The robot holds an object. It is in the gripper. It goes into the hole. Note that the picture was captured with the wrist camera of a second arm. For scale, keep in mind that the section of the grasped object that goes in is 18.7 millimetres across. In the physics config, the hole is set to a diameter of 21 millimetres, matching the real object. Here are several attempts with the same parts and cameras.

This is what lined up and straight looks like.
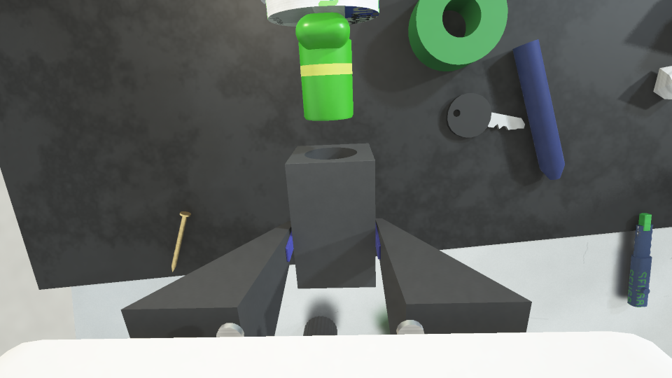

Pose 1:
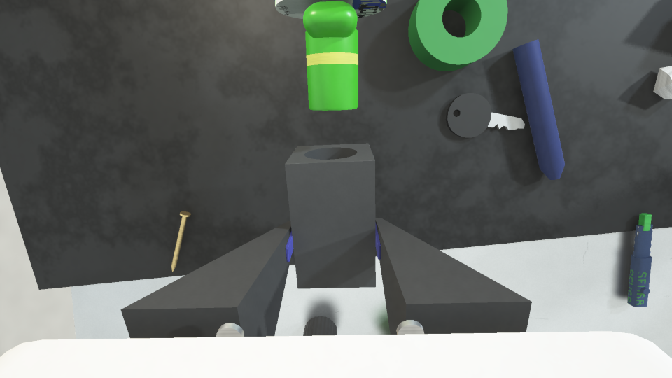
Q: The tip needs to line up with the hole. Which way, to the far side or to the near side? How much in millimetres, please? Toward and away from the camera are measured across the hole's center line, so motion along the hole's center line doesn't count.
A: 0 mm
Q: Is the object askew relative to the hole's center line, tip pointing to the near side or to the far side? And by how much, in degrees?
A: near side, 2°
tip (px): (333, 108)
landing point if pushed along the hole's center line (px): (335, 152)

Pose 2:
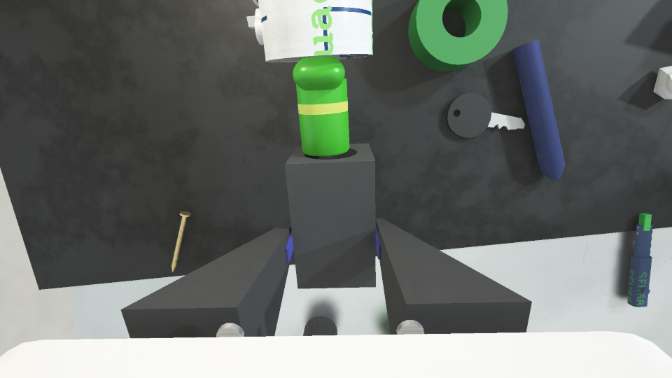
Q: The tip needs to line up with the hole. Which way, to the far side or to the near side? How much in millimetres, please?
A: near side, 1 mm
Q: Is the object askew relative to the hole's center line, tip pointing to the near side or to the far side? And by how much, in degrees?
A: far side, 1°
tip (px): (326, 150)
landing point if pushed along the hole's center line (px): (326, 152)

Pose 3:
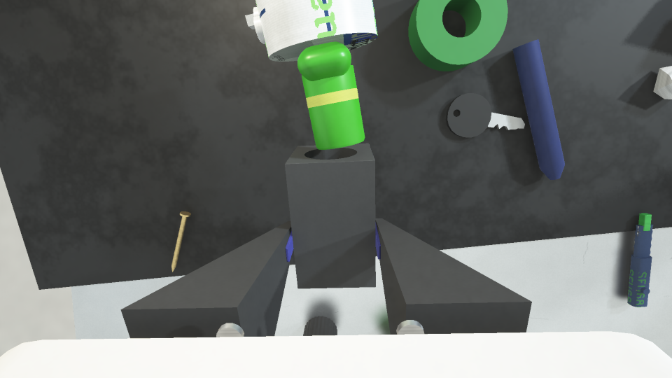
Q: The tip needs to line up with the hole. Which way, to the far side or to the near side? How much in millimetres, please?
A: far side, 5 mm
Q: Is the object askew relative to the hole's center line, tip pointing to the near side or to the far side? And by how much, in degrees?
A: near side, 4°
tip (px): (340, 144)
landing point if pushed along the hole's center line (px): (341, 155)

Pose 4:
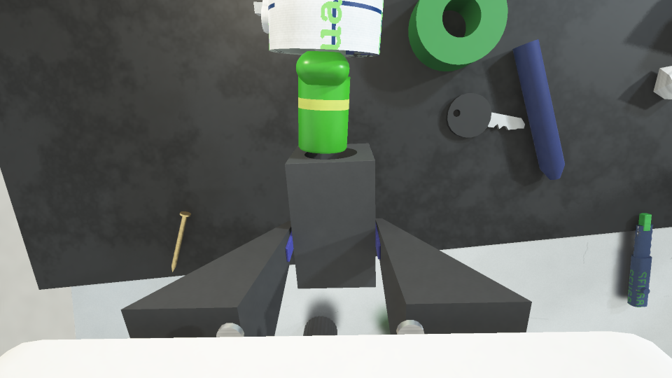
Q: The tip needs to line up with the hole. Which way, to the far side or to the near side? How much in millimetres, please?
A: far side, 2 mm
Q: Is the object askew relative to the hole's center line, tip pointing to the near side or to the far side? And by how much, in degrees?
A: far side, 1°
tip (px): (322, 148)
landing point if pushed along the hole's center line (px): (323, 154)

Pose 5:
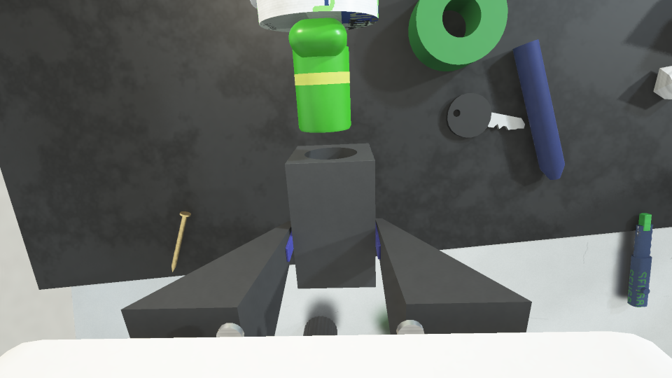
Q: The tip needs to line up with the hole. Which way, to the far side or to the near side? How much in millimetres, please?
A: far side, 8 mm
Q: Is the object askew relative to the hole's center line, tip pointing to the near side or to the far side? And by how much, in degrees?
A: 0°
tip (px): (325, 128)
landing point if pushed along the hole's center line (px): (326, 158)
